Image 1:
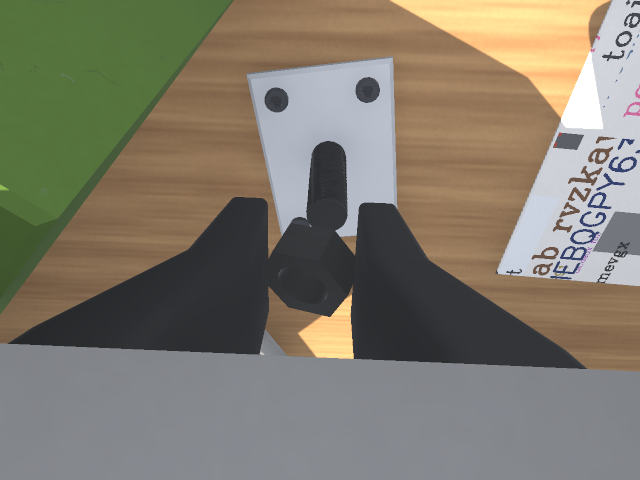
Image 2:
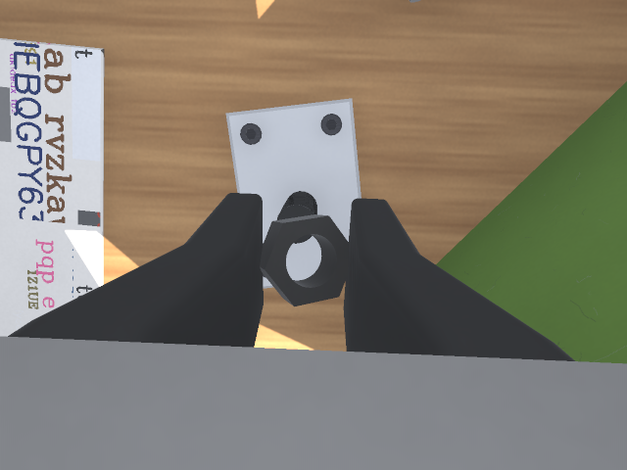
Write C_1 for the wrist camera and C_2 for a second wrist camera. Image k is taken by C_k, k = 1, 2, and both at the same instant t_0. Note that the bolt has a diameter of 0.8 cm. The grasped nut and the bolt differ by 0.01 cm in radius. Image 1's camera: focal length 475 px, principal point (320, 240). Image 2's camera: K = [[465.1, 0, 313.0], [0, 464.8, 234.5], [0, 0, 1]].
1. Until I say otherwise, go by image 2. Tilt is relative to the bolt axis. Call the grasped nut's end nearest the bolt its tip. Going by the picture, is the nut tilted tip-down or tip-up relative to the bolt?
tip-down
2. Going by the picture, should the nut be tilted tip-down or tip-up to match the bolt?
tip-up
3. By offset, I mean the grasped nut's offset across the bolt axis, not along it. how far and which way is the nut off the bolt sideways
1 mm right
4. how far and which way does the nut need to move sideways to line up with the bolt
1 mm left
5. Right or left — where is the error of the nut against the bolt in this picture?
Right
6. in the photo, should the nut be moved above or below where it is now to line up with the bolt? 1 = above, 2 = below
1
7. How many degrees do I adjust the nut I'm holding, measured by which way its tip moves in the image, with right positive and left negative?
20°
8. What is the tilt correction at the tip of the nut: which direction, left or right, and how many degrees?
Right, 20°
